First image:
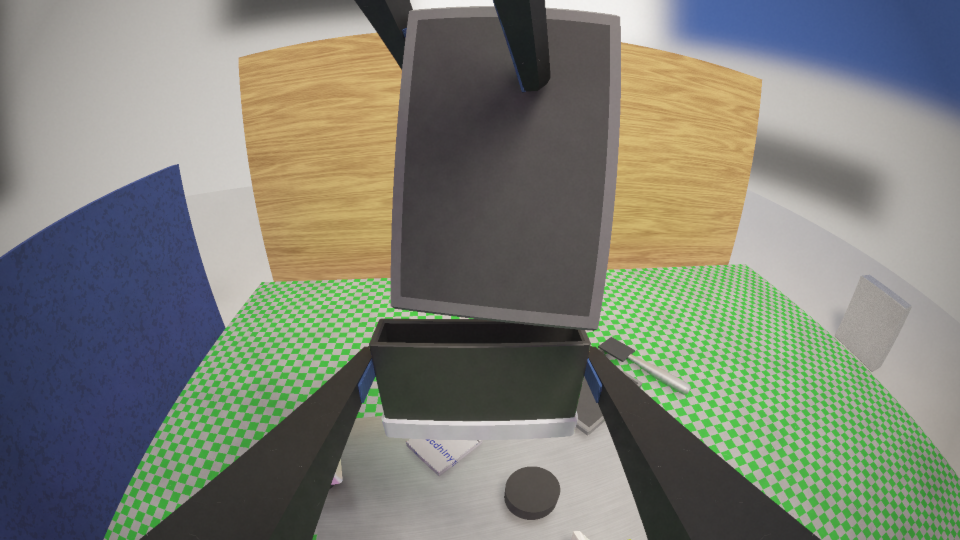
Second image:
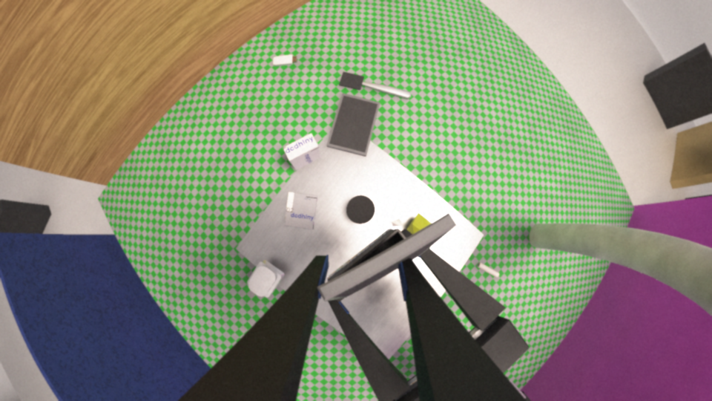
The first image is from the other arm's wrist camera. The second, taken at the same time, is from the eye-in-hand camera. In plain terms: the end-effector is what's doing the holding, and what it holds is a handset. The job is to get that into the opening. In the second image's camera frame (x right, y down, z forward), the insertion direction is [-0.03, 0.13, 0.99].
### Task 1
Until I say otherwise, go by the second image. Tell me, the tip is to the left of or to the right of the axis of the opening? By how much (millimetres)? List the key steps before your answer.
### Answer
Tip at (381, 273), opening at (368, 265)
Gap along the axis ≈ 12.0 mm
Pushed straight in, it lands at (379, 271)
Its miss has a component of 10.8 px to the right
Scale that way ≈ 1.18 px/mm
Offset = 10.8 / 1.18 = 9.2 mm
So: right, 9.2 mm

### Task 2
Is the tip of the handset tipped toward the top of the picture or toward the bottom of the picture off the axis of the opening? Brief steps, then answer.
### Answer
Tip at (381, 273)
50 mm back along its center line: (384, 267)
If it were straight, that would be at (390, 284)
The difference has a component of 16.3 px toward the top of the picture
At about 1.57 px/mm, that's 16.3 / 1.57 = 10.4 mm
Its rear end leans asin(10.4 / 50) = 12° that way, so its tip points toward the bottom of the picture
So: down

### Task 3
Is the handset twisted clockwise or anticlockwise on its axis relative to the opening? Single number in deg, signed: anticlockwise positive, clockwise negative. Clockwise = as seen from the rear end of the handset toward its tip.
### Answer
-10

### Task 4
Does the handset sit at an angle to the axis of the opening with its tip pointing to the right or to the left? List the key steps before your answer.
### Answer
Tip at (381, 273)
50 mm back along its center line: (384, 267)
If it were straight, that would be at (390, 284)
The difference has a component of 6.4 px to the left
At about 1.59 px/mm, that's 6.4 / 1.59 = 4.0 mm
Its rear end leans asin(4.0 / 50) = 5° that way, so its tip points to the right
So: right

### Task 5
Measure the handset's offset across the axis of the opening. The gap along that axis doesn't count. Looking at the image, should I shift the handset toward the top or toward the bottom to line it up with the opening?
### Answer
Shift it toward the top of the image.

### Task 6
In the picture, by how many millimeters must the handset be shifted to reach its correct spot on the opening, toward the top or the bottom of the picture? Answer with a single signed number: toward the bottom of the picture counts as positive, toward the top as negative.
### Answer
-5.1 mm

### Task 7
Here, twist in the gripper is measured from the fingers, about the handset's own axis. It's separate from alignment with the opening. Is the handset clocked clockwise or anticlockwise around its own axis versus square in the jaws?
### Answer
anticlockwise
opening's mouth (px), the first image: (480, 331)
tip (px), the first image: (492, 318)
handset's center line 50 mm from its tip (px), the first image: (504, 163)
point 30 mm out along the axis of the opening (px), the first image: (480, 256)
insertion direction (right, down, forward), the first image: [0.00, 0.91, 0.42]
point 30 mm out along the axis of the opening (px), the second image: (371, 270)
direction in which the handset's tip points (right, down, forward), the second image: [0.05, 0.33, 0.94]
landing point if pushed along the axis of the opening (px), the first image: (491, 347)

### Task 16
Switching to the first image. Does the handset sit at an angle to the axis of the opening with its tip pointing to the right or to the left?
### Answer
left

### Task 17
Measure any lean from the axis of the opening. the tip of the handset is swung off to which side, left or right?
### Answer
left
